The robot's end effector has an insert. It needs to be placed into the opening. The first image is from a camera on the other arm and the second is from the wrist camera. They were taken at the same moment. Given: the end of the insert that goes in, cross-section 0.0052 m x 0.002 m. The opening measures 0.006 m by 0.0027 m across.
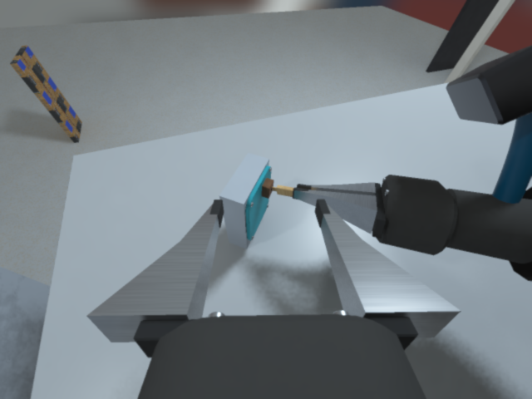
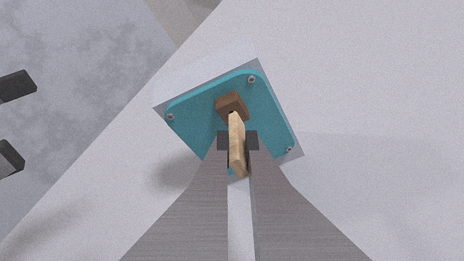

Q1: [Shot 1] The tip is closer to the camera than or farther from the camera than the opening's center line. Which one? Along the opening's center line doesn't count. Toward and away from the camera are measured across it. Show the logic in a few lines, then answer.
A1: Shot 1: tip at (272, 188), opening at (271, 189)
Shot 2: tip at (236, 114), opening at (233, 114)
Let g be the gap along the axis, d the offset away from shot 1's camera, and s the offset downward in shot 1
s ≈ -1.0 mm
In shot 1 it looks 0.9 mm out along the axis: 0.98 g + 0.18 d = 0.9
In shot 2 it looks 1.5 mm across the axis (right is positive): 0.84 d - 0.54 s = 1.5
Solving: g = 0.7 mm, d = 1.1 mm
=> farther
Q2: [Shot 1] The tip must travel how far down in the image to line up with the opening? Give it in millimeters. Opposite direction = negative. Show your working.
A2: Tip at (272, 188), opening at (271, 189)
Gap along the axis ≈ 0.7 mm
Pushed straight in, it lands at (271, 188)
Its miss has a component of 1.0 px up in the image
Scale that way ≈ 0.99 px/mm
Offset = 1.0 / 0.99 = 1.0 mm
=> 1.0
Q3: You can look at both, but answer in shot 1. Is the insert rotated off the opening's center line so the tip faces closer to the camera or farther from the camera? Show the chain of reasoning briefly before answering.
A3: If it were straight, the insert would be seen about 80° from end-on
It's seen about 70° from end-on
Its tail end leans 80 - 70 = 10° closer to the camera, so its tip points farther from the camera
=> farther
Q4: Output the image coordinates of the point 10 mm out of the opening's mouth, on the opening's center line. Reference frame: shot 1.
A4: (280, 192)
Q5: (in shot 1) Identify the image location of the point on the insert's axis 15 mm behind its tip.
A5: (286, 191)
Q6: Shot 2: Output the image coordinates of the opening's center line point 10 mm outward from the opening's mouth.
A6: (235, 128)
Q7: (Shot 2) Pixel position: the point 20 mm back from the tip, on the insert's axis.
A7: (237, 138)
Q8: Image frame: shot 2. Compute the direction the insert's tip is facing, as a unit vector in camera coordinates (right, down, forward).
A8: [-0.02, -0.58, 0.81]
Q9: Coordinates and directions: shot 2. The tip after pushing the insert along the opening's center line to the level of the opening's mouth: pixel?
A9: (235, 113)
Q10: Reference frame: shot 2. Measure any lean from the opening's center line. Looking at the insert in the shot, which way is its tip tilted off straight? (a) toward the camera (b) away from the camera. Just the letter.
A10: b
